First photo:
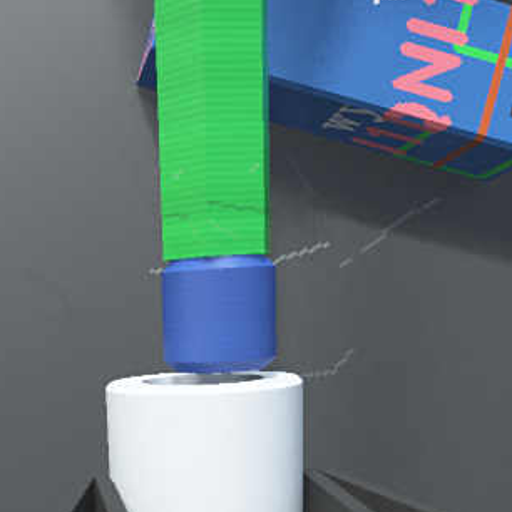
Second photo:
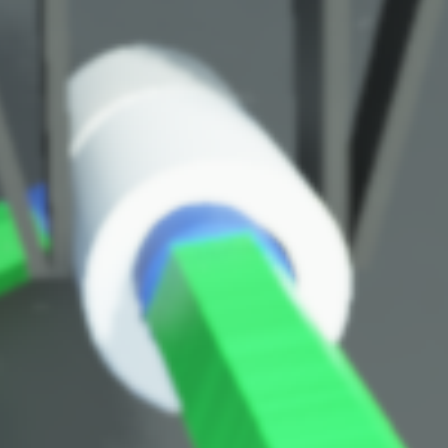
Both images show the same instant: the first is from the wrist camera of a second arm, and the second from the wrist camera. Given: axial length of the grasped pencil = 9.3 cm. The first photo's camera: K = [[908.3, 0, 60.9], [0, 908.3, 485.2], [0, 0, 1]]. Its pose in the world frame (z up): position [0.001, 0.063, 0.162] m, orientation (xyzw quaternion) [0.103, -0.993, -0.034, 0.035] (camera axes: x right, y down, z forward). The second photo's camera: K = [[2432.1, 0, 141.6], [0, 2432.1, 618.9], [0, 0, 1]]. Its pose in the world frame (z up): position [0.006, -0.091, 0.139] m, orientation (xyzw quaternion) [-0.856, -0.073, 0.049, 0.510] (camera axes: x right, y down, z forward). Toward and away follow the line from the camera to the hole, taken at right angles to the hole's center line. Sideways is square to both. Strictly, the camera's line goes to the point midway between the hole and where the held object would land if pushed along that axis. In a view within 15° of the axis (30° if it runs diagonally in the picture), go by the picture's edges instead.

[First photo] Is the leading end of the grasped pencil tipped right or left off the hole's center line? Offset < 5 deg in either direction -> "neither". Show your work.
Leading end at x=220, y=369
20 mm back along its center line: x=214, y=121
If it were straight, that would be at x=215, y=121
The difference has a component of 1.2 px left
At about 12.56 px/mm, that's 1.2 / 12.56 = 0.1 mm
Its rear end leans asin(0.1 / 20) = 0° that way
Answer: neither

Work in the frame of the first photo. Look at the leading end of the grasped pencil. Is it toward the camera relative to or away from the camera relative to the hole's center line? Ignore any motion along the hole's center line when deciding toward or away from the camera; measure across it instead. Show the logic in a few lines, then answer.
The first photo: leading end at x=220, y=369, hole at x=202, y=379
The second photo: leading end at x=202, y=268, hole at x=218, y=292
Let g be the gap along the axis, d the offset away from the first photo's camera, and s the offset to the right in the first photo
s ≈ 1.5 mm
In the first photo it looks 0.8 mm out along the axis: 1.0 g + 0.09 d = 0.8
In the second photo it looks -1.9 mm out along the axis: 0.27 g + 0.75 d - 0.61 s = -1.9
Solving: g = 0.9 mm, d = -1.7 mm
Answer: toward
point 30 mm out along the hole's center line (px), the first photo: x=194, y=7
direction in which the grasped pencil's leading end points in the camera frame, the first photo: [0.06, 0.98, 0.20]
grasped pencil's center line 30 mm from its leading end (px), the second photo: x=271, y=399
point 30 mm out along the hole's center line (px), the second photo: x=287, y=427
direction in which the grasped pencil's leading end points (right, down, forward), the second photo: [-0.10, -0.36, 0.93]
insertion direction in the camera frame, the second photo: [-0.09, -0.36, 0.93]
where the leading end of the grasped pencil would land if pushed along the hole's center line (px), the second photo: x=200, y=265
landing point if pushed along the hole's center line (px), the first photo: x=220, y=380
